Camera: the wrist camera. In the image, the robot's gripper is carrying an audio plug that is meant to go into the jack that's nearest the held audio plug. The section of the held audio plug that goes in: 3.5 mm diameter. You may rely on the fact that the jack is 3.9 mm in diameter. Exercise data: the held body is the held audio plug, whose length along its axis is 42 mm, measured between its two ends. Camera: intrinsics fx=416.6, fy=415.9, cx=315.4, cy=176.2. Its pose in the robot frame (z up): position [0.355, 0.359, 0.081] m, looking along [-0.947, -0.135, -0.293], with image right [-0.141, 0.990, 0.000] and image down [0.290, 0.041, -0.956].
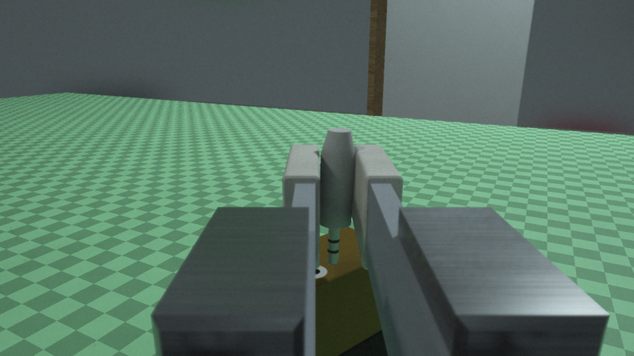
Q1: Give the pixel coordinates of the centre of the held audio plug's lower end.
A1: x=332, y=263
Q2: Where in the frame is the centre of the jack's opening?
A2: x=314, y=271
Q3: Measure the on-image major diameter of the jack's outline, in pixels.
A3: 12
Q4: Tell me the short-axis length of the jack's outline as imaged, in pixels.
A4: 6
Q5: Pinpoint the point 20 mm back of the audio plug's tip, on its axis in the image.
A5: x=335, y=203
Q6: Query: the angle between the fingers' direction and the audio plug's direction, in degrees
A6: 90
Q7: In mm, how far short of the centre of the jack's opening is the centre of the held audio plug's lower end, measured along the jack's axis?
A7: 4.2 mm
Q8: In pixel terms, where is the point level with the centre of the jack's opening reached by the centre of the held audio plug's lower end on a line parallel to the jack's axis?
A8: x=332, y=274
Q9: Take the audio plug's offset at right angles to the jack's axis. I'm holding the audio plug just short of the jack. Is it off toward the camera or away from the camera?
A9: It's off toward the camera.
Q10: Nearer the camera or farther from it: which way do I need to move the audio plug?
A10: Farther from it.
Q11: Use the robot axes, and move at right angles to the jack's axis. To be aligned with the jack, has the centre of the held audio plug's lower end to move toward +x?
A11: No
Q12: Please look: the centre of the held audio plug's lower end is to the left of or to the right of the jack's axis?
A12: Right
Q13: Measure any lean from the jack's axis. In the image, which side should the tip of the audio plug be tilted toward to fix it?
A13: Right
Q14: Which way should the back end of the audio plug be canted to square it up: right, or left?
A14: It should be canted left.
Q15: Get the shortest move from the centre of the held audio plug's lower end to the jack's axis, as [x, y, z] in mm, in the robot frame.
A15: [-1.2, -5.9, 0.0]
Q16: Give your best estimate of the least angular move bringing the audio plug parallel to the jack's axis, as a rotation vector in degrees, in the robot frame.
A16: [2, 0, 0]
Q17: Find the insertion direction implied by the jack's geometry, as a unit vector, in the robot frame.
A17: [0.00, 0.00, -1.00]
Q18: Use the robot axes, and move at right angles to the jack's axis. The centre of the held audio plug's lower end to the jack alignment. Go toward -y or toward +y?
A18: -y
